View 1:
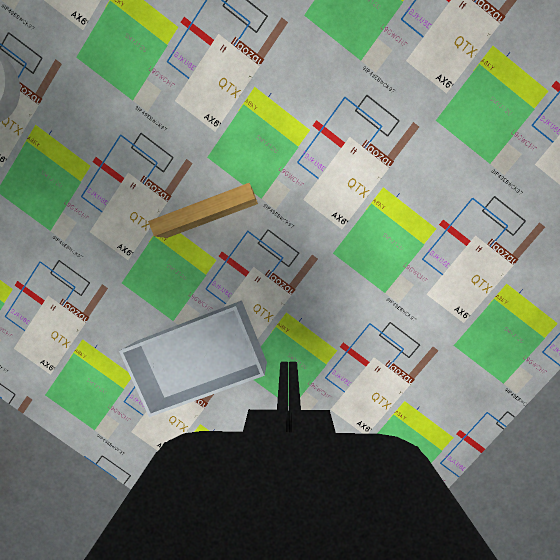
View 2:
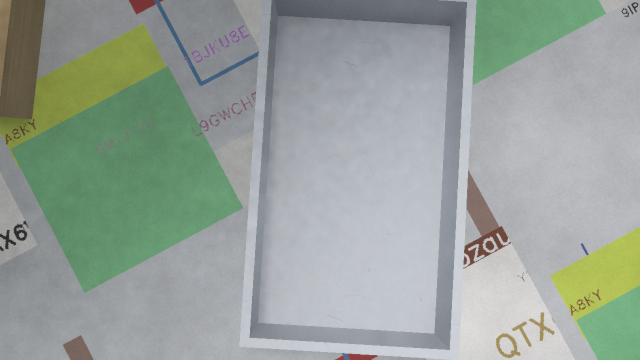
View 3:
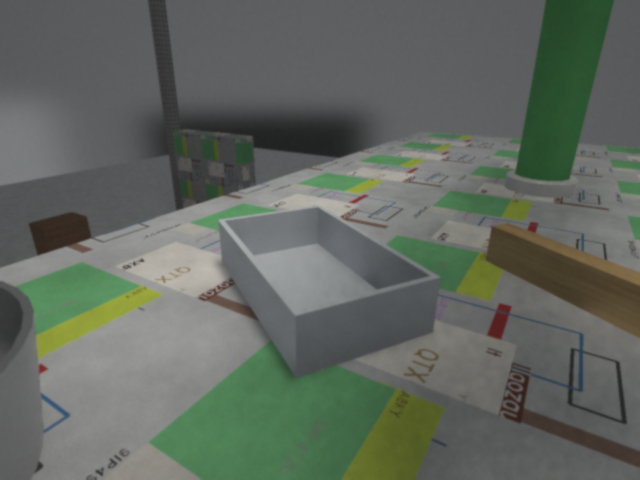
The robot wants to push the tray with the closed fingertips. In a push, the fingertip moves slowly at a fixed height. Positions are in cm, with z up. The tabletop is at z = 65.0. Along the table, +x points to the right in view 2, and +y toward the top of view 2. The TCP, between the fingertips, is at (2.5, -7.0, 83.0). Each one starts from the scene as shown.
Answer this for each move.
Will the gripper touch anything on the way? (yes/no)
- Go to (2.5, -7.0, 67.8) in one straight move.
no
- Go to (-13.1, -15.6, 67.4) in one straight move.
yes
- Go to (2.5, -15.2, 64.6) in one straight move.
yes
